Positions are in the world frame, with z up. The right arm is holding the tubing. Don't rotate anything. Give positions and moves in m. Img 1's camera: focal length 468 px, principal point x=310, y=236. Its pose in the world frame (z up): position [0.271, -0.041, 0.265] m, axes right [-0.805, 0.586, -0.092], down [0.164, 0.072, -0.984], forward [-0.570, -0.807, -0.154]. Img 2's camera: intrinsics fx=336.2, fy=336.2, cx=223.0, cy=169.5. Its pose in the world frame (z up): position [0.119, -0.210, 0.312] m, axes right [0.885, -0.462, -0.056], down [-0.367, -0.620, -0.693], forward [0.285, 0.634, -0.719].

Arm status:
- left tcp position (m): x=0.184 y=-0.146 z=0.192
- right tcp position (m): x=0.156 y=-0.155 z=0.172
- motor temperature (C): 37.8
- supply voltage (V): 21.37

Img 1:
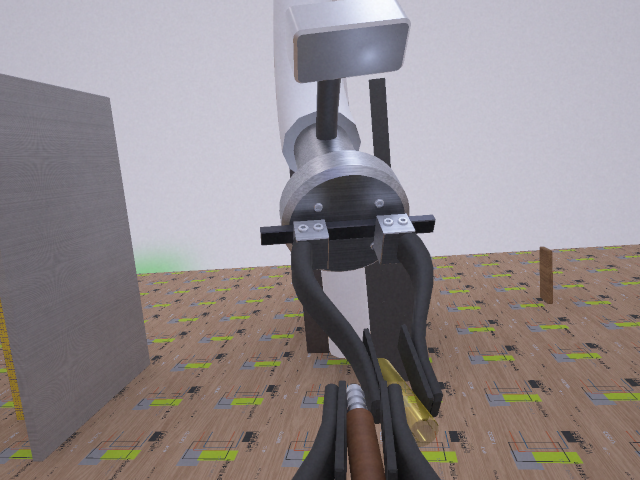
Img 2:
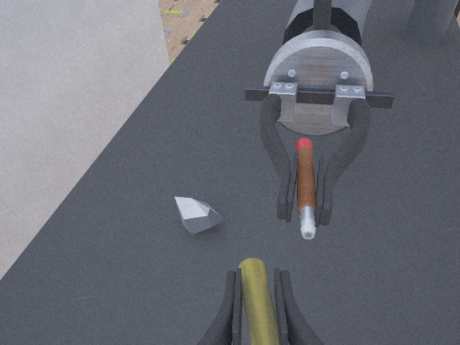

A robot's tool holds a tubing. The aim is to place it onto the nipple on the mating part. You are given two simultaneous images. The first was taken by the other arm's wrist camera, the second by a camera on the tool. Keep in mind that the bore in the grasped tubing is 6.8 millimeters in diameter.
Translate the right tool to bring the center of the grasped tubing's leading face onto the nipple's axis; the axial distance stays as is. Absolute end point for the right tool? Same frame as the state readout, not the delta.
x=0.177 y=-0.166 z=0.193
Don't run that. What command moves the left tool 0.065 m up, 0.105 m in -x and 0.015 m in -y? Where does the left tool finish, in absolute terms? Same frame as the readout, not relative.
x=0.079 y=-0.161 z=0.257
